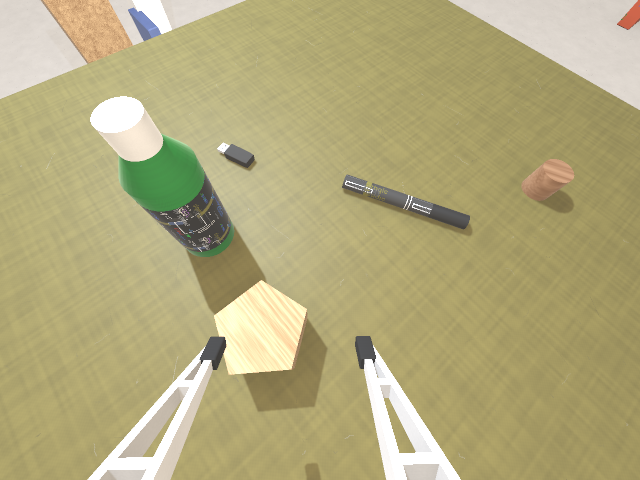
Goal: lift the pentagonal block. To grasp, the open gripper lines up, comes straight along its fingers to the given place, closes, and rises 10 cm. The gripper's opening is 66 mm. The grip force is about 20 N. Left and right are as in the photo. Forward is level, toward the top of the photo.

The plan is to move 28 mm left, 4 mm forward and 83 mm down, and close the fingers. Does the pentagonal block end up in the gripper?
Yes
